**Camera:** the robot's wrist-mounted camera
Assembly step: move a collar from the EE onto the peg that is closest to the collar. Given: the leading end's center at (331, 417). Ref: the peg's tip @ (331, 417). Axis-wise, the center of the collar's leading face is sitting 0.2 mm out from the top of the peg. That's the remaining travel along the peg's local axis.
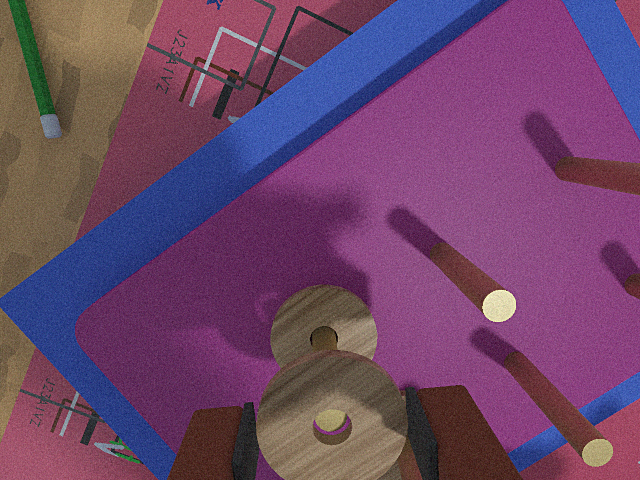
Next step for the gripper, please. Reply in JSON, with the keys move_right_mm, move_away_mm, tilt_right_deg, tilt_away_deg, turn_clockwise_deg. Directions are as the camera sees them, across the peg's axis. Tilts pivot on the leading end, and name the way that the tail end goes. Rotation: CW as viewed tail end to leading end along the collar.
{"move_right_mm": -0.1, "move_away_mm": -0.1, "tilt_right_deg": 0, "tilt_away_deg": 0, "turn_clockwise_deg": 0}
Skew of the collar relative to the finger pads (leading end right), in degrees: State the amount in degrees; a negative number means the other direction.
0.0
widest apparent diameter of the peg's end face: 32 px
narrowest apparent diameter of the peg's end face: 29 px
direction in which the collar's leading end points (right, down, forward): [-0.03, -0.21, 0.98]
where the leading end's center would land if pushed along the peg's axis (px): (331, 417)
